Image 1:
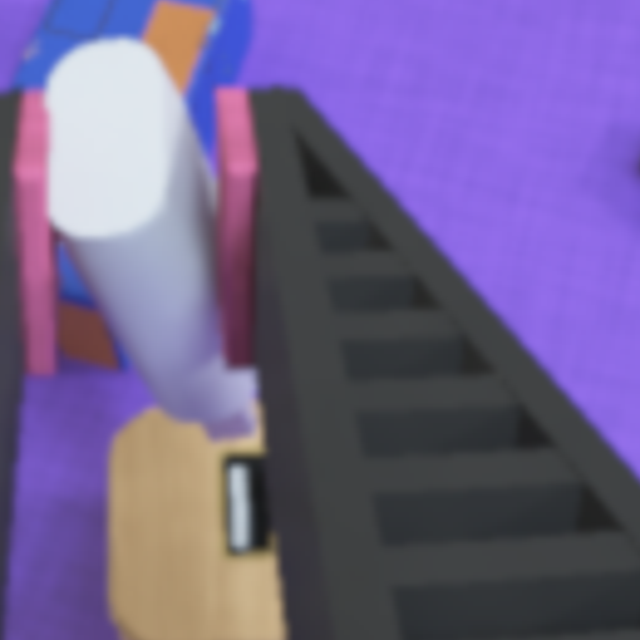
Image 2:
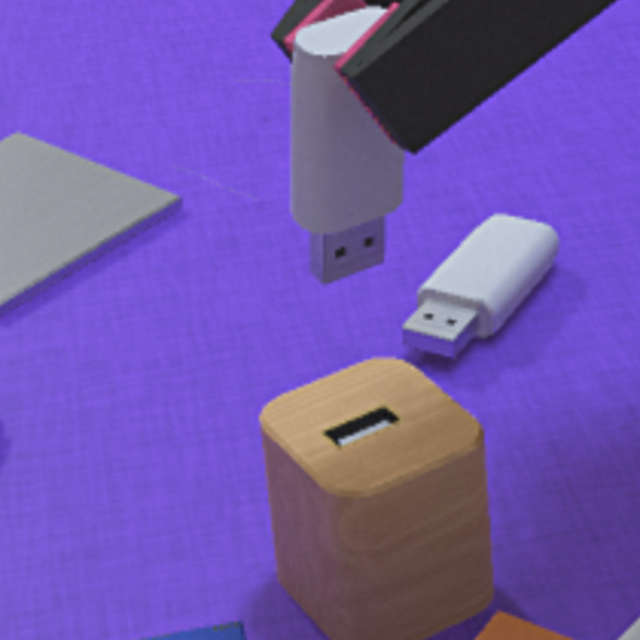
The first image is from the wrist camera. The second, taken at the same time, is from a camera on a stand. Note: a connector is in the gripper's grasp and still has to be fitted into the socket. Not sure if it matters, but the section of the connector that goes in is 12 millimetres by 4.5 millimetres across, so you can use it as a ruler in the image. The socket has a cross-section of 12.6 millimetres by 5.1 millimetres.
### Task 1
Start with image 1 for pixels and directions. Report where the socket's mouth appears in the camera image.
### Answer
(246, 503)
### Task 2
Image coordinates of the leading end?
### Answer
(230, 385)
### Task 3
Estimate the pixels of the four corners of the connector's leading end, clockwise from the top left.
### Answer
(205, 333), (250, 327), (256, 438), (210, 444)
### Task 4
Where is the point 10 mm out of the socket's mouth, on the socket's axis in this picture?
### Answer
(242, 470)
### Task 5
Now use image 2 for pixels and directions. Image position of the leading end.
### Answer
(347, 267)
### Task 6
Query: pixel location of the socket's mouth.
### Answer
(361, 426)
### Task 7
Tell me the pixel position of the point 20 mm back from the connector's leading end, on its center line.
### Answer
(348, 167)
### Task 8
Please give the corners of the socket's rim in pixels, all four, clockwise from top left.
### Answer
(322, 432), (385, 405), (401, 420), (337, 447)
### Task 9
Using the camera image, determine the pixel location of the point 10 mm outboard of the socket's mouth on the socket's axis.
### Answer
(357, 376)
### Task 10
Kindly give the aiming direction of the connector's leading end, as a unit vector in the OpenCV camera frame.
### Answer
[0.01, 0.88, 0.48]
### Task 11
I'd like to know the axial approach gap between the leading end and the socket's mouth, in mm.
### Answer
31.2
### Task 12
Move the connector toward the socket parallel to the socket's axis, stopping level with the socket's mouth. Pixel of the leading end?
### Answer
(361, 427)
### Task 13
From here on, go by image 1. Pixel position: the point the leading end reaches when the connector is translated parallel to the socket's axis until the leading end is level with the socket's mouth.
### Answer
(245, 501)
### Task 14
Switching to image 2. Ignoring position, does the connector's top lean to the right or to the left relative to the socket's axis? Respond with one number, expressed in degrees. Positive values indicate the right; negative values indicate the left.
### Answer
+5
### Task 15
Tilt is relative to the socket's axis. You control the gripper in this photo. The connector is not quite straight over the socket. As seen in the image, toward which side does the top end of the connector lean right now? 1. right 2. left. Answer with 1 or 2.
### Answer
1
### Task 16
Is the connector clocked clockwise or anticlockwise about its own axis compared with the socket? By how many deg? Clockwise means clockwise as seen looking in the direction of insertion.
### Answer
0°
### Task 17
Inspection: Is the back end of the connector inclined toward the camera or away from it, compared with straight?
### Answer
The back end is inclined 8° toward the camera.
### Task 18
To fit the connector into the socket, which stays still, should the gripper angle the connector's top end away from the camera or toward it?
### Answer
Angle the top end 8 degrees away from the camera.
